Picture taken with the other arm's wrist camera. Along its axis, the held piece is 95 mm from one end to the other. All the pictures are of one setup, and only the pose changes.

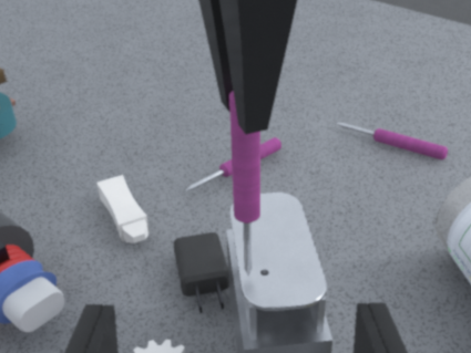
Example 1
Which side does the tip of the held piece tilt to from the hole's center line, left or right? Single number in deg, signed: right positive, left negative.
0
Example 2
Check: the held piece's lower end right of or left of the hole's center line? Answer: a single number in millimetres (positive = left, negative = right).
7
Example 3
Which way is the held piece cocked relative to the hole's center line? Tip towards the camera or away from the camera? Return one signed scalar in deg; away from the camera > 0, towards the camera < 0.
1
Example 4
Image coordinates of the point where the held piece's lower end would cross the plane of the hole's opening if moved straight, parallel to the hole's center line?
(248, 277)

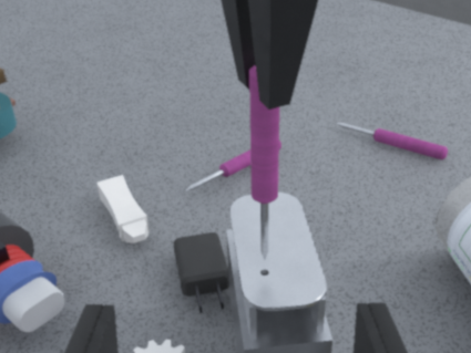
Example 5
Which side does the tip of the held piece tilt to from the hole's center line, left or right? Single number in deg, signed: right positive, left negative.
0
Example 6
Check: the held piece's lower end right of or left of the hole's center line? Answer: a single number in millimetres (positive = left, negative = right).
0
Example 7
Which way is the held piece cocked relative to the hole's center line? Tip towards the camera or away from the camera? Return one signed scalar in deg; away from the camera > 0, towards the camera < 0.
0
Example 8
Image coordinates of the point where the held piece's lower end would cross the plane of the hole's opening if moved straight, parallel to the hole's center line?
(264, 272)

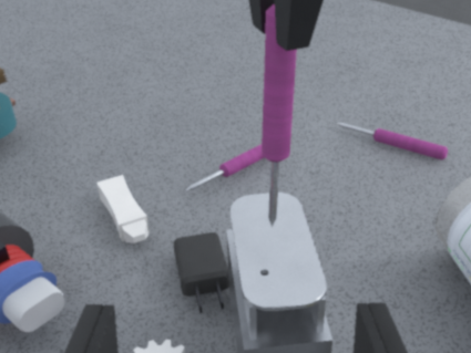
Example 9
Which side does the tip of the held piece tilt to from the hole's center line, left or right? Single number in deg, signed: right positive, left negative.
-2
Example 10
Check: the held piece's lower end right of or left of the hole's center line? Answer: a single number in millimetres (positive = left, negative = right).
-3
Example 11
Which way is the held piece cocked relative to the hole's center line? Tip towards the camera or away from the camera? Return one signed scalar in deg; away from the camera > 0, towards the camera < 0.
-2
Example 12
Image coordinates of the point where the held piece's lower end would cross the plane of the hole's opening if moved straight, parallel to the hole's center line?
(271, 277)

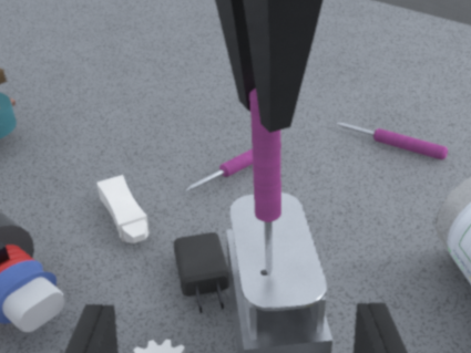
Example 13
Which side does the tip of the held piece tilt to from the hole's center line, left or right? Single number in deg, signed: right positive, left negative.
1
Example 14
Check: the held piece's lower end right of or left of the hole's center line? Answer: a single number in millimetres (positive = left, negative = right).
-2
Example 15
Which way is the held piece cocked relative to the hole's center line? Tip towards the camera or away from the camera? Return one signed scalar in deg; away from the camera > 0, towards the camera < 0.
0
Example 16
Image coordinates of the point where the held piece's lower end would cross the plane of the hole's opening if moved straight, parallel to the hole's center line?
(269, 276)

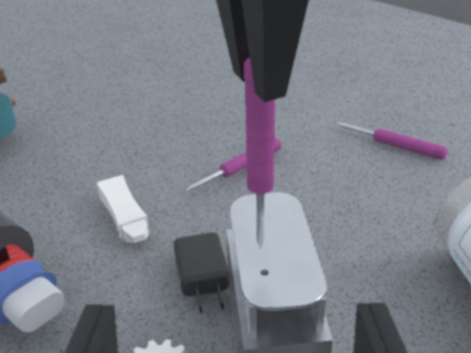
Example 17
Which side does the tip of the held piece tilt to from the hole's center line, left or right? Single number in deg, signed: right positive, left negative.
0
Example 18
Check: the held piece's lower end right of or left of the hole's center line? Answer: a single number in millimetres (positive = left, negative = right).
2
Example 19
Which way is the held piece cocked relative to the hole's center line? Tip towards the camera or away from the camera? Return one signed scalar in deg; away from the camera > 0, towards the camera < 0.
3
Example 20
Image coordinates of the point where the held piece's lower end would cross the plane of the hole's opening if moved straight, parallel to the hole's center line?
(260, 267)
